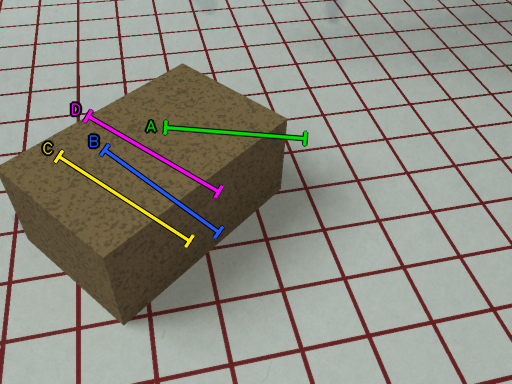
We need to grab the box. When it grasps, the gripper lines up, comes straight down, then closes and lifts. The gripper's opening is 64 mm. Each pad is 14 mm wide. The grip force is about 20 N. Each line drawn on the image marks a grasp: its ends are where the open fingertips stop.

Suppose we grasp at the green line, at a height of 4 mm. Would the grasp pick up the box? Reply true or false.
false
